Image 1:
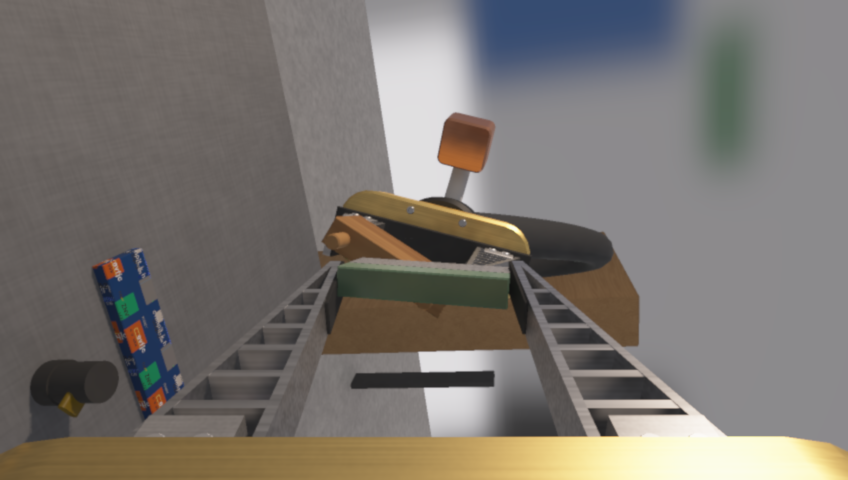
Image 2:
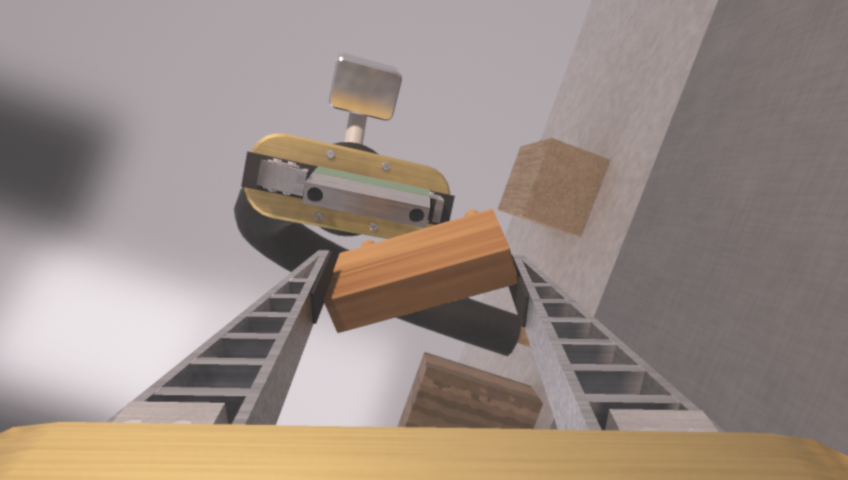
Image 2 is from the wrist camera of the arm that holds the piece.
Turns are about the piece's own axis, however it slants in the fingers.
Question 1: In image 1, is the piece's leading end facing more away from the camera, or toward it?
toward

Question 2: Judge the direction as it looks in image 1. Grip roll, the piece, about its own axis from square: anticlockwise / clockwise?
clockwise

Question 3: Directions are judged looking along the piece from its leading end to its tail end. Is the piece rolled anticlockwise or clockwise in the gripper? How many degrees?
clockwise, 18 deg
